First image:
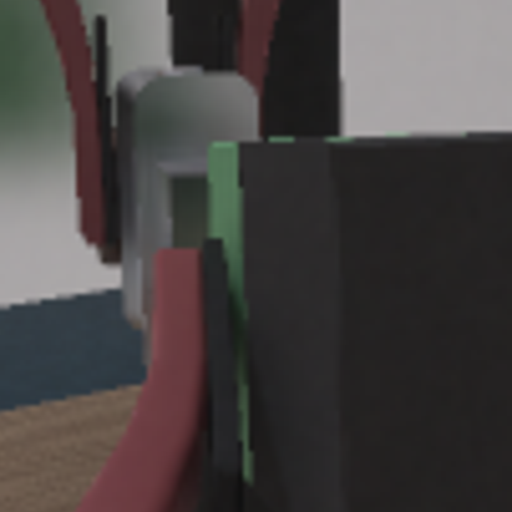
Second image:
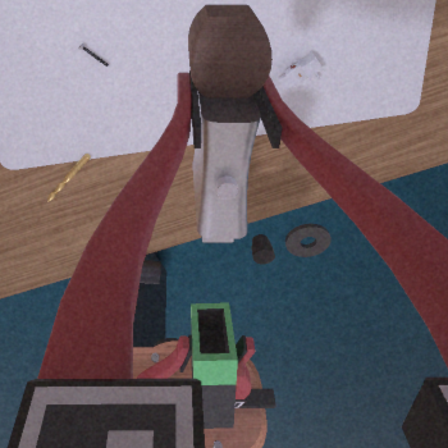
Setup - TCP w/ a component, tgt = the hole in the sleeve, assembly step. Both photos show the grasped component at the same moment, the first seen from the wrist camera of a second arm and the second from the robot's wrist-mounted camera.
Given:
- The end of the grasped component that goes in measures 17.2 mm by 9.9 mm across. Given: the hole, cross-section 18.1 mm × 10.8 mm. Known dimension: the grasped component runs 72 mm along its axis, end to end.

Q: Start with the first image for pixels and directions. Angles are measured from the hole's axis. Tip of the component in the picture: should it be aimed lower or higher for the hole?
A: higher
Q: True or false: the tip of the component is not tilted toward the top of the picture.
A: True
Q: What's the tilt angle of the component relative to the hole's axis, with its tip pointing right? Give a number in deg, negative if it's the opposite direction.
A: -1
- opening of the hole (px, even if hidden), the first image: (315, 290)
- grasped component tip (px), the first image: (215, 248)
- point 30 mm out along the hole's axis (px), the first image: (247, 261)
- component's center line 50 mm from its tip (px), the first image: (170, 201)
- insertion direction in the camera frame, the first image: [0.12, 0.09, -0.99]
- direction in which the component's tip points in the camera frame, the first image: [0.10, 0.16, -0.98]
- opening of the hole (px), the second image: (212, 329)
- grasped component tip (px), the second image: (215, 222)
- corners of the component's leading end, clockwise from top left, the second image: (199, 205), (226, 205), (232, 242), (202, 242)
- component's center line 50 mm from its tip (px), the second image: (224, 88)
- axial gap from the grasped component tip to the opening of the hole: 52 mm
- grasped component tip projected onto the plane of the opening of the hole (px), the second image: (212, 329)
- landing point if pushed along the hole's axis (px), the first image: (317, 293)
